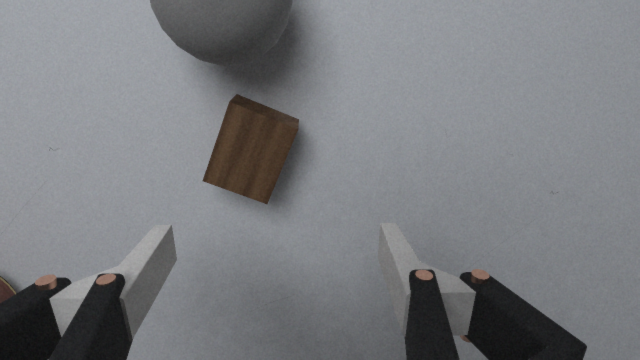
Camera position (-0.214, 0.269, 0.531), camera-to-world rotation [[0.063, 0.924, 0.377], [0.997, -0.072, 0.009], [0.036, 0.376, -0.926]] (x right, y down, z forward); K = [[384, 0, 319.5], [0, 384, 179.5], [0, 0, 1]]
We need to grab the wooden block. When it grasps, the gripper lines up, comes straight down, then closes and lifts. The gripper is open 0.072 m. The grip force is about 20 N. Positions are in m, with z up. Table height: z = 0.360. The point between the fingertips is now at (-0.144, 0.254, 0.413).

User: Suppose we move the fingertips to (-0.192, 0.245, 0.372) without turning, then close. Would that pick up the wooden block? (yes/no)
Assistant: no
